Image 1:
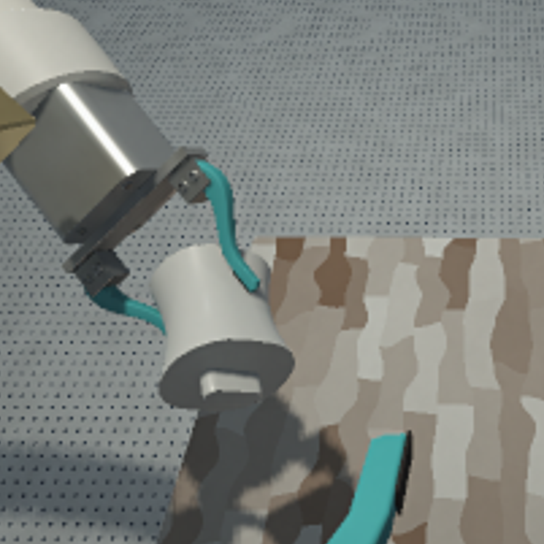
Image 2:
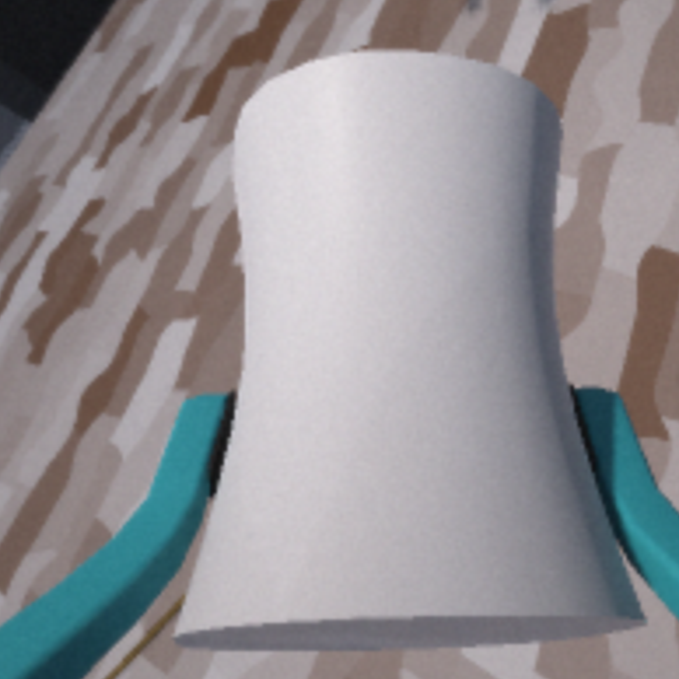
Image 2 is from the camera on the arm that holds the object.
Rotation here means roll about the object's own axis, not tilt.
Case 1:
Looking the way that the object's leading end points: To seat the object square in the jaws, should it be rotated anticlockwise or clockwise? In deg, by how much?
Anticlockwise, 11°

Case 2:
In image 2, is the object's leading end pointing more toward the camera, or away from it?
Away
